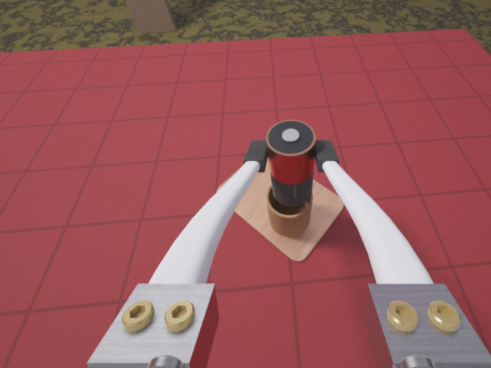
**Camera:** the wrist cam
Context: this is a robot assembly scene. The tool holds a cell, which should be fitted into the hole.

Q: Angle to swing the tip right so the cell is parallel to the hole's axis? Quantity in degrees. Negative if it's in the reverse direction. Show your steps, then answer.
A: Tip at (292,189)
50 mm back along its center line: (290,136)
If it were straight, that would be at (292,140)
The difference has a component of 2.1 px left
At about 1.95 px/mm, that's 2.1 / 1.95 = 1.1 mm
Its top leans asin(1.1 / 50) = 1° that way, so its tip points right
Final answer: -1
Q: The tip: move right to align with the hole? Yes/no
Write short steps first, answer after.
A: Tip at (292,189), hole at (289,195)
Gap along the axis ≈ 6.5 mm
Pushed straight in, it lands at (292,194)
Its miss has a component of 2.9 px right
Scale that way ≈ 1.49 px/mm
Offset = 2.9 / 1.49 = 1.9 mm
Final answer: No
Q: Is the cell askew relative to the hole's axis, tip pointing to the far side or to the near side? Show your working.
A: Tip at (292,189)
50 mm back along its center line: (290,136)
If it were straight, that would be at (292,140)
The difference has a component of 4.6 px to the far side
At about 1.49 px/mm, that's 4.6 / 1.49 = 3.1 mm
Its top leans asin(3.1 / 50) = 4° that way, so its tip points to the near side
Final answer: Near side
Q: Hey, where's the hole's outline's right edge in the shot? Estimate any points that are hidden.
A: (310,195)
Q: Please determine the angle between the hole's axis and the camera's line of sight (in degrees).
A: 28
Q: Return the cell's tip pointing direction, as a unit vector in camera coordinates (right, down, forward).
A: [0.02, 0.66, 0.75]
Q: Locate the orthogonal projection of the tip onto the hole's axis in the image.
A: (289,190)
